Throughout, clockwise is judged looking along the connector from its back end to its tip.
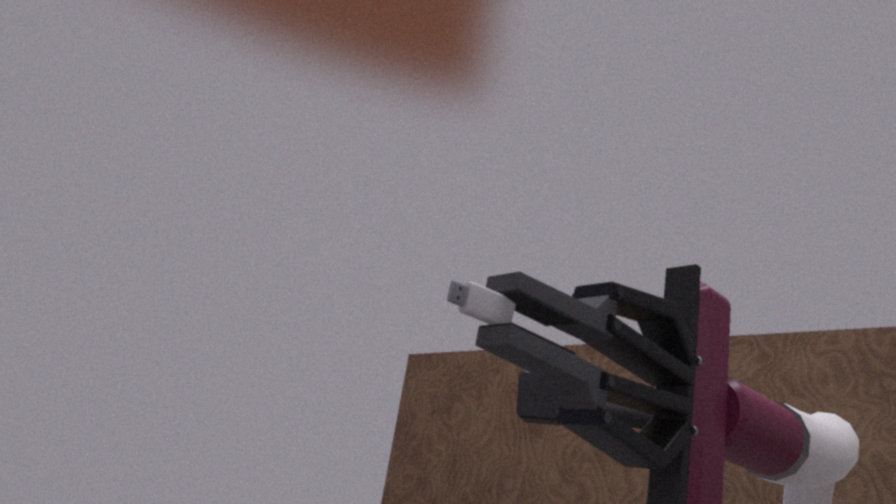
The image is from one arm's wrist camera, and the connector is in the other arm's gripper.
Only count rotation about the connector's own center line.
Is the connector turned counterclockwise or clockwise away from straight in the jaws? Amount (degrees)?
4° counterclockwise
